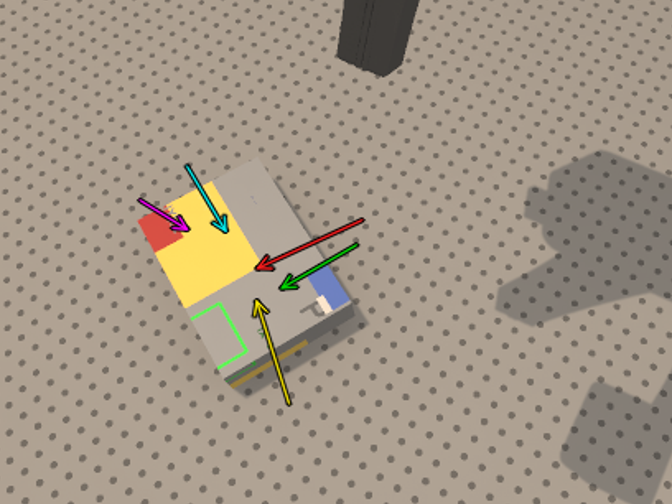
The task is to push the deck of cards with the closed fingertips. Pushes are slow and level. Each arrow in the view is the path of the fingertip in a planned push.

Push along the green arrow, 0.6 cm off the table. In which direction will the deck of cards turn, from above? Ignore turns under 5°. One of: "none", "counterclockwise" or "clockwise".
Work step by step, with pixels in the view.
The push goes from (356, 244) to (282, 287).
In the view, it goes mostly left.
The center of mass is at (245, 268).
The push's line passes below the center of mass.
Pushing left, below the center of mass, turns it clockwise.
Answer: clockwise
